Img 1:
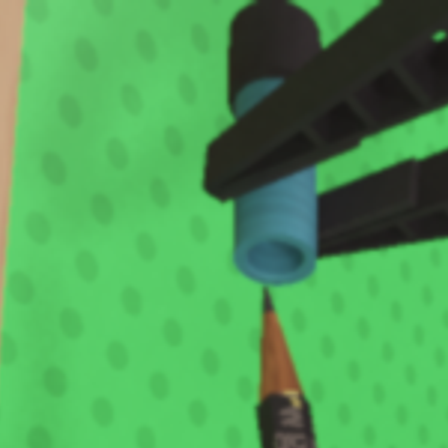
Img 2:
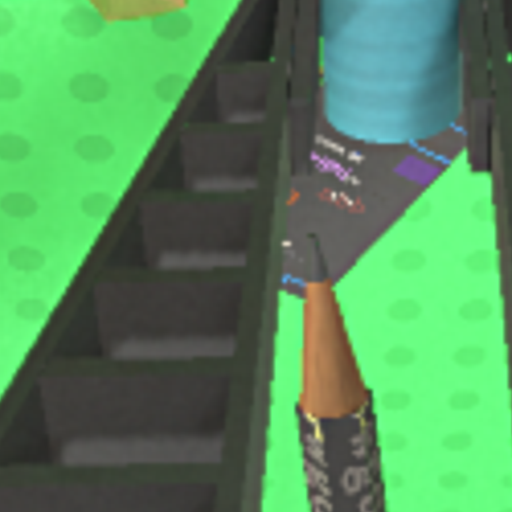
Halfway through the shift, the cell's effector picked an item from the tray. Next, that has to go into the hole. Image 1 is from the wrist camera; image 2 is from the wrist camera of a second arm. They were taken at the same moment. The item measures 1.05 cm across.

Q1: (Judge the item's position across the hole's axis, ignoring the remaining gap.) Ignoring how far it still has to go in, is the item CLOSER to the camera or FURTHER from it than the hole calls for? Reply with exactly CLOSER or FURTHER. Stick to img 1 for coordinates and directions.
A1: CLOSER
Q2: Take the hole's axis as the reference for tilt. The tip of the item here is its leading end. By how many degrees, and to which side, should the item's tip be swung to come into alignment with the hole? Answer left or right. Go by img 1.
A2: 7.6 degrees, right
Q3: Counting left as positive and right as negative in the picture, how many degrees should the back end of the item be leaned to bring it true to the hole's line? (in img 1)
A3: 7.6°
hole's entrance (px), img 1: (275,260)
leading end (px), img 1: (265,288)
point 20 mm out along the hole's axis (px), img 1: (275,349)
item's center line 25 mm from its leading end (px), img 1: (283,407)
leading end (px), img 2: (311,235)
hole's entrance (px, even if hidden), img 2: (393,108)
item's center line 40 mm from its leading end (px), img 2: (346,495)
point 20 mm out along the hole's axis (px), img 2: (396,239)
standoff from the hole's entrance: 14.7 mm
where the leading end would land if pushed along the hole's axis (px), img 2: (306,135)
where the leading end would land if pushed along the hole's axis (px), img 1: (265,220)
